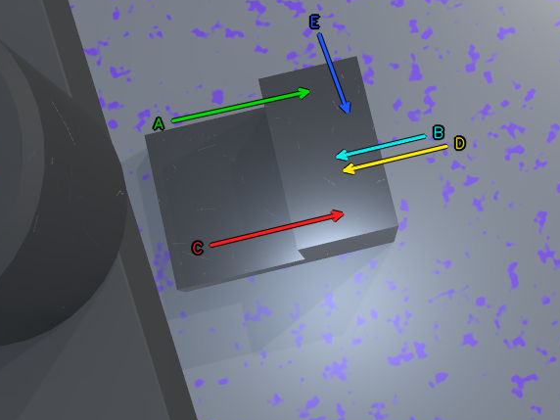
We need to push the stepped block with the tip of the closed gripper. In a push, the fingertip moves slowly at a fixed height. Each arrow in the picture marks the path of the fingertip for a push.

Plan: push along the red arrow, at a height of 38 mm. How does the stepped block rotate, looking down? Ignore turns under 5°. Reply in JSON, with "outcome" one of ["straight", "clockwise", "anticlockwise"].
{"outcome": "anticlockwise"}

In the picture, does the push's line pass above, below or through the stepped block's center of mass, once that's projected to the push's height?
Below it

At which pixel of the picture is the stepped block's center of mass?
[298, 176]

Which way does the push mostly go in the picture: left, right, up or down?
right
